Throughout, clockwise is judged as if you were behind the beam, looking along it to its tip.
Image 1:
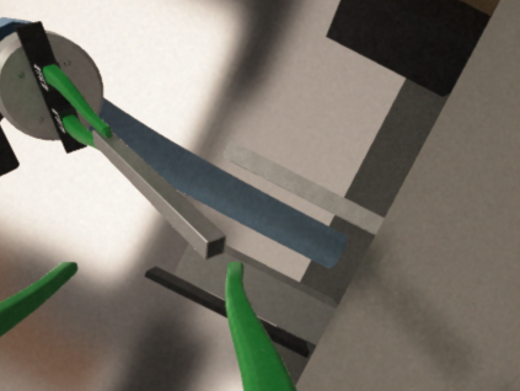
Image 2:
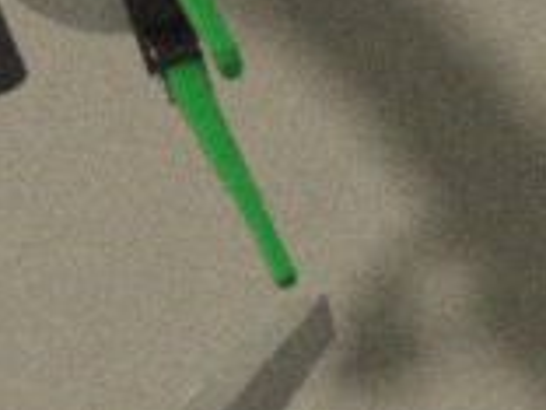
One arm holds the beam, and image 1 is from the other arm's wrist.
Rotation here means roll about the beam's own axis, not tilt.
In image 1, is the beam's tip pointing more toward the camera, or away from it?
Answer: Toward
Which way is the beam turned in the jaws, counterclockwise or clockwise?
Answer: Counterclockwise
